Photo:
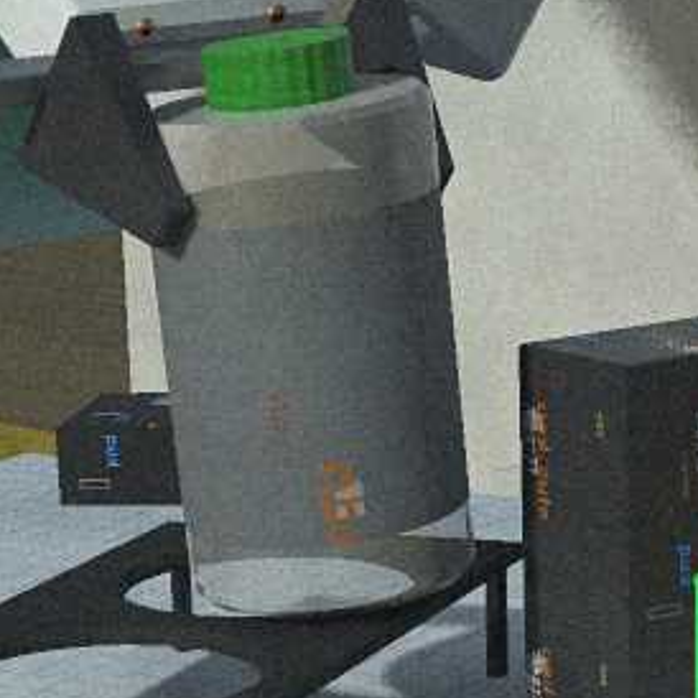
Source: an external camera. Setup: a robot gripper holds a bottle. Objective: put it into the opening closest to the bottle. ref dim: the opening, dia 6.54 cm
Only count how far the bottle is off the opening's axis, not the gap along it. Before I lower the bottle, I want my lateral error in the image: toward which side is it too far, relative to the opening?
The right.
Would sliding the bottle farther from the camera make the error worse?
No
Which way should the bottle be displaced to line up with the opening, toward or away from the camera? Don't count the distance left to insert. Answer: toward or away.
away
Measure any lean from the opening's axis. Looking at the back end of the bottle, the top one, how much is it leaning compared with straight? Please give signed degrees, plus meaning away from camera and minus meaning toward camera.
-3°
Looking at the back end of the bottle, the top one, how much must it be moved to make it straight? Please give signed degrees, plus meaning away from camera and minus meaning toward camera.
+3°
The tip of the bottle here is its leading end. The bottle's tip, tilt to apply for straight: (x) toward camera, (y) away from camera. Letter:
x
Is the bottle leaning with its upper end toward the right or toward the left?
Its upper end is leaning toward the left.
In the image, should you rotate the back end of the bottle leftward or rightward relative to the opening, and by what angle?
Rightward, 4°
